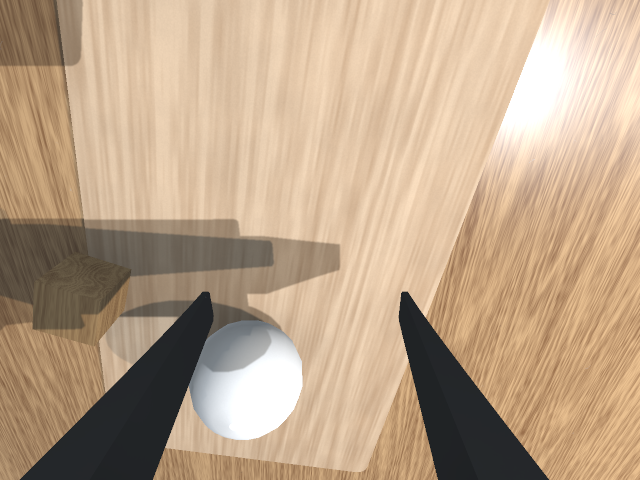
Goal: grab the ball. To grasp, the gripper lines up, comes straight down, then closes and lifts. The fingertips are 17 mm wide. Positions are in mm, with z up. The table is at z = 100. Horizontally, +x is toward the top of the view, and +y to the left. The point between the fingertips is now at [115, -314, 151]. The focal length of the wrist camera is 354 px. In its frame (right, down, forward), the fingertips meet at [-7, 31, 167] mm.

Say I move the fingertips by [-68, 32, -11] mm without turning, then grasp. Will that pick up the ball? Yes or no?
Yes
